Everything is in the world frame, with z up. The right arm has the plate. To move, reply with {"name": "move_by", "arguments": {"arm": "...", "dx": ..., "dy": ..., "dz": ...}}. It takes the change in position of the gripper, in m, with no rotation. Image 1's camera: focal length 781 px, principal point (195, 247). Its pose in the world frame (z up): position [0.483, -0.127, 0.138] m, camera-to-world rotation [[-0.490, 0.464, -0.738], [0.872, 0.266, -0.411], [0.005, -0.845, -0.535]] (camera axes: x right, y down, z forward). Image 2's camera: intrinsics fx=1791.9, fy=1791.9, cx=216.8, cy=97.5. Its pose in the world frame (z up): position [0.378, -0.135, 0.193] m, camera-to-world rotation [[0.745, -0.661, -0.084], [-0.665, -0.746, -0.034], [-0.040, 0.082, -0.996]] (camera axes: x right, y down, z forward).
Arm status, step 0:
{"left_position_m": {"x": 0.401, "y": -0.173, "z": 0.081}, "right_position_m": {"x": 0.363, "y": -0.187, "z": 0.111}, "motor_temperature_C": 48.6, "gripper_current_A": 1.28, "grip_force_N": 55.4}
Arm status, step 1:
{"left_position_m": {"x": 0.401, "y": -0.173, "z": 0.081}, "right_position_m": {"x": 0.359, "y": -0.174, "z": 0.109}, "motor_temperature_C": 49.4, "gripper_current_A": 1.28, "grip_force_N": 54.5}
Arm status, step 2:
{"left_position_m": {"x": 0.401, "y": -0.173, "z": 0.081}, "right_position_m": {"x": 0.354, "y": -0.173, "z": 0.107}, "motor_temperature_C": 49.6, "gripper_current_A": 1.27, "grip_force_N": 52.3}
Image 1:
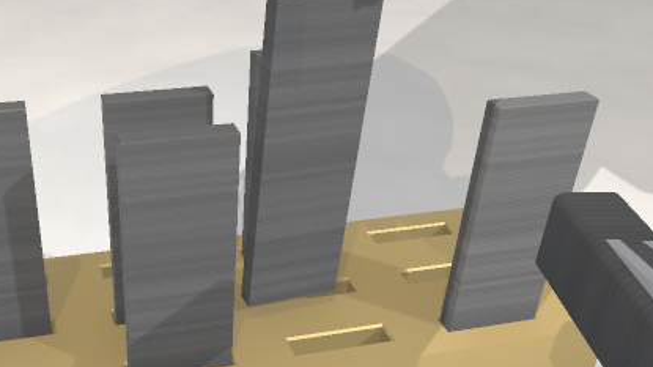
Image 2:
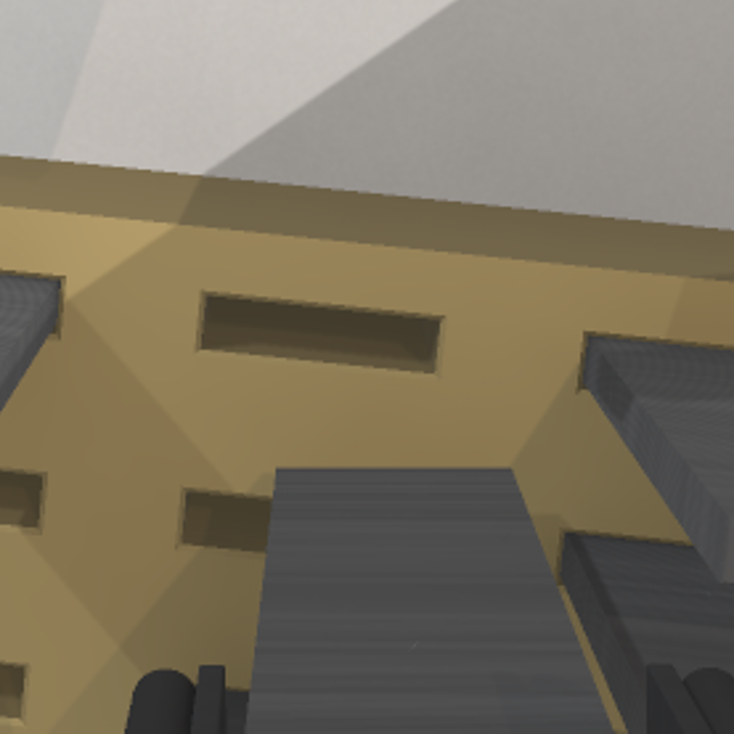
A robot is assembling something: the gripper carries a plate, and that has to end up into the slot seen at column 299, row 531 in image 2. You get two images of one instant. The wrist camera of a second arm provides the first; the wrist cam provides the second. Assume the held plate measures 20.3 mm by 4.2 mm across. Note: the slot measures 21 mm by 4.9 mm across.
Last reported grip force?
52.3 N
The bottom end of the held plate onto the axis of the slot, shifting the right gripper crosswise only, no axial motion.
{"name": "move_by", "arguments": {"arm": "right", "dx": -0.010, "dy": 0.001, "dz": 0.000}}
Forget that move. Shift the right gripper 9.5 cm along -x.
{"name": "move_by", "arguments": {"arm": "right", "dx": -0.095, "dy": 0.000, "dz": 0.000}}
